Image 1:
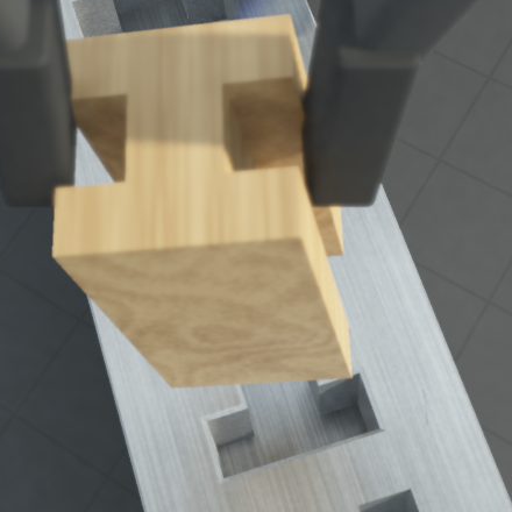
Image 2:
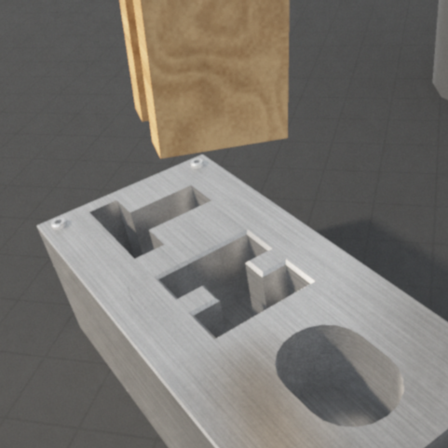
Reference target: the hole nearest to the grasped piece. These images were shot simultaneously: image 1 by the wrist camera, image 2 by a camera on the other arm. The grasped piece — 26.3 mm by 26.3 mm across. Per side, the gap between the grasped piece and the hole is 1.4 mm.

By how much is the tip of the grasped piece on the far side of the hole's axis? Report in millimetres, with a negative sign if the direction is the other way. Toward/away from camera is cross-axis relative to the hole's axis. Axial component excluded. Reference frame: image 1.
-0.2
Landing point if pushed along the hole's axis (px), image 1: (271, 376)
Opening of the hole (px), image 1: (276, 375)
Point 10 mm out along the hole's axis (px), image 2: (227, 249)
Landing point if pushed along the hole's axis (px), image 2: (235, 277)
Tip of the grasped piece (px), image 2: (208, 122)
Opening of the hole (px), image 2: (232, 279)
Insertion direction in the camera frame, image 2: [0.09, 0.75, 0.66]
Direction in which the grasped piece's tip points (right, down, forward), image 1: [0.21, 0.43, 0.88]
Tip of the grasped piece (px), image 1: (257, 295)
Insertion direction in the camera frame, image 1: [0.11, 0.46, 0.88]
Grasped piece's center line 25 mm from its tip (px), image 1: (227, 237)
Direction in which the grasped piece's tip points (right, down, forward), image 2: [0.00, 0.78, 0.62]
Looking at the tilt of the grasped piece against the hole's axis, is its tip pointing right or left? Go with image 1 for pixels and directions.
Right
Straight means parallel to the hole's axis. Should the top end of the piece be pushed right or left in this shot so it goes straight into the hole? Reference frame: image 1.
Right.
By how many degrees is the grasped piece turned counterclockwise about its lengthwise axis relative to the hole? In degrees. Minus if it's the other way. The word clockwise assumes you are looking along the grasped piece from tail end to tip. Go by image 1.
-16
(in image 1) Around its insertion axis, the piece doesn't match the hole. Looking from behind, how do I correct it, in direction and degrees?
Counter-clockwise by 16°
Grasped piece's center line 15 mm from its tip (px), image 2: (202, 51)
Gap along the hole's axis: 44.3 mm
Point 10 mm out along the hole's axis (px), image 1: (273, 359)
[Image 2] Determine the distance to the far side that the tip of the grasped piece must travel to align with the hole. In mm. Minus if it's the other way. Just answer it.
-0.4
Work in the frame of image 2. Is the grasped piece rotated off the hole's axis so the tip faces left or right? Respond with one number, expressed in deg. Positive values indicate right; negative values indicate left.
-6
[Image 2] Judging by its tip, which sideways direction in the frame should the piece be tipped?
Right
